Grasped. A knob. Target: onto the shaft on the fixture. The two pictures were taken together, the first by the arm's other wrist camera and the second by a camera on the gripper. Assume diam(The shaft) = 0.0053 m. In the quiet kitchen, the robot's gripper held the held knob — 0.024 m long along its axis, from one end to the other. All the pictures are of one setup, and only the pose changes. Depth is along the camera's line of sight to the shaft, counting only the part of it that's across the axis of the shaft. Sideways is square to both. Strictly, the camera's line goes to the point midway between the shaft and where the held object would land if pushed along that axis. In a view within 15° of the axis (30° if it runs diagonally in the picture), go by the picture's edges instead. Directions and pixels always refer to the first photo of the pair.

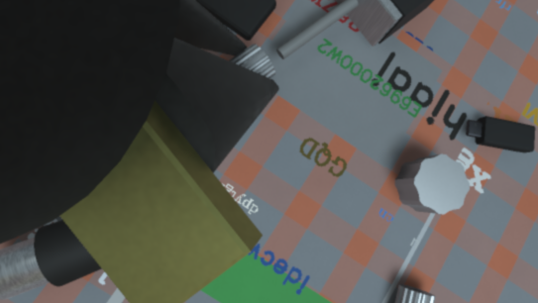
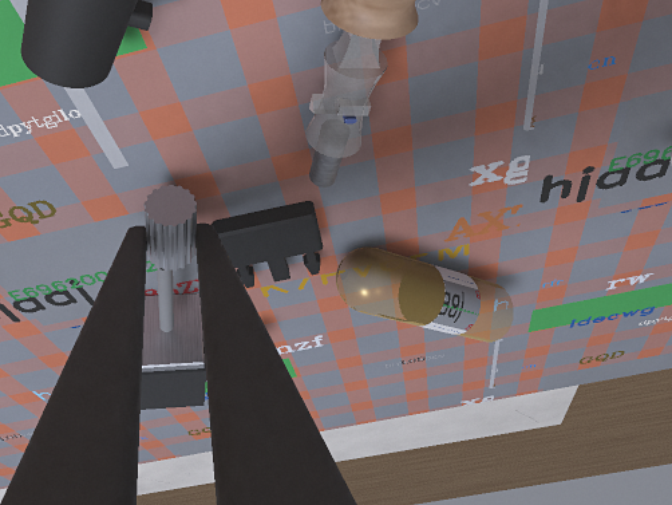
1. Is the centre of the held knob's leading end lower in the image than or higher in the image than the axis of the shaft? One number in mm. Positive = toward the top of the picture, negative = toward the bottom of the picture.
+2
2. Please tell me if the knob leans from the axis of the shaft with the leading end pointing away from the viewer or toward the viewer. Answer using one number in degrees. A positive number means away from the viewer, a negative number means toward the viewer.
0
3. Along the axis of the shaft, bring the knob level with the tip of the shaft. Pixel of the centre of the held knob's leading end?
(276, 50)
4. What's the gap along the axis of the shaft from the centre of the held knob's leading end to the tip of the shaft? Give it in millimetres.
7 mm

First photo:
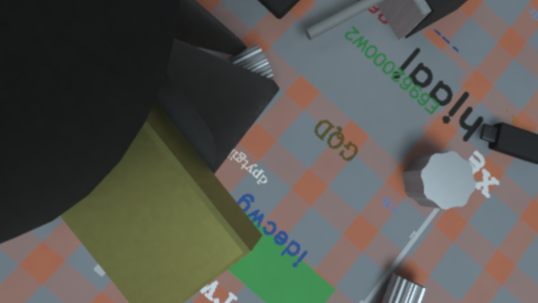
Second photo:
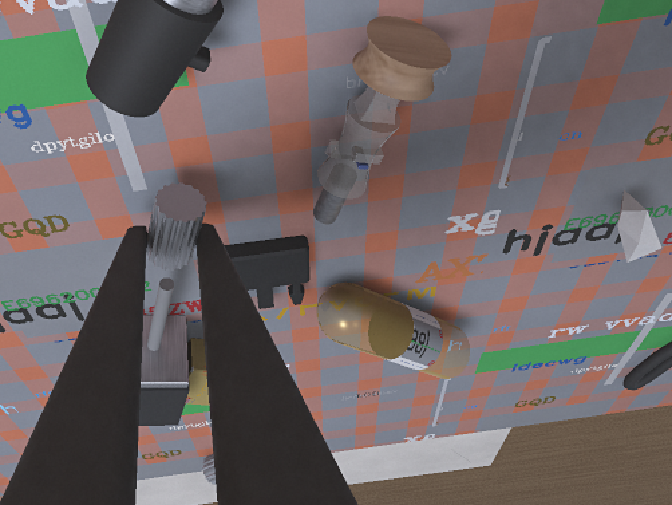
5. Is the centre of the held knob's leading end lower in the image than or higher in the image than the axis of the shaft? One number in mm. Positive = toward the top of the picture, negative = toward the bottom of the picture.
-1
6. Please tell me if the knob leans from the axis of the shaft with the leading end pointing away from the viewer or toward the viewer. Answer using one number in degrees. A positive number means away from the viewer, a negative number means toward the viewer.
-1
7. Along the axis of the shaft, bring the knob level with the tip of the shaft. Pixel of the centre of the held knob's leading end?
(311, 36)
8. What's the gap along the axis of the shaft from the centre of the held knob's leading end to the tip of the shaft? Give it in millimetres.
23 mm

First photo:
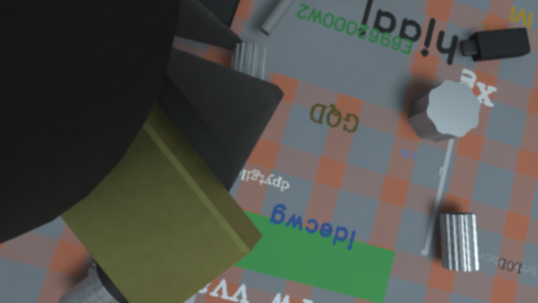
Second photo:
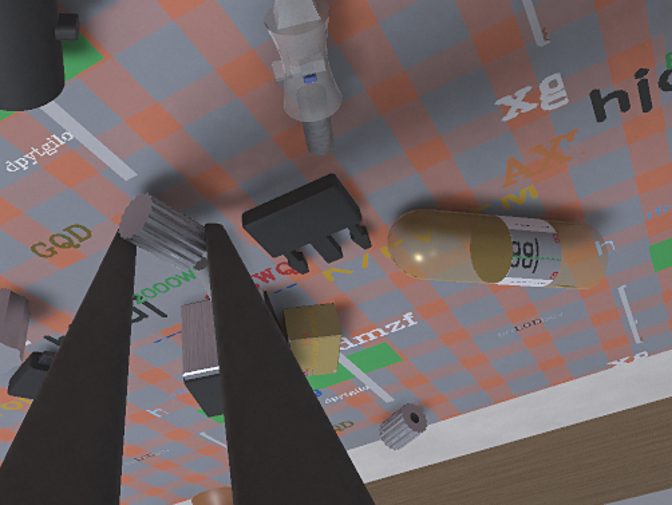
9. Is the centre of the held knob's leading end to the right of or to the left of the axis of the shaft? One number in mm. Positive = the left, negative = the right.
0
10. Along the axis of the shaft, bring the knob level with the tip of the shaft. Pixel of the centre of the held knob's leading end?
(264, 31)
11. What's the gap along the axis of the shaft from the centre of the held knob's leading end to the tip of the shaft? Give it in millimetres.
10 mm
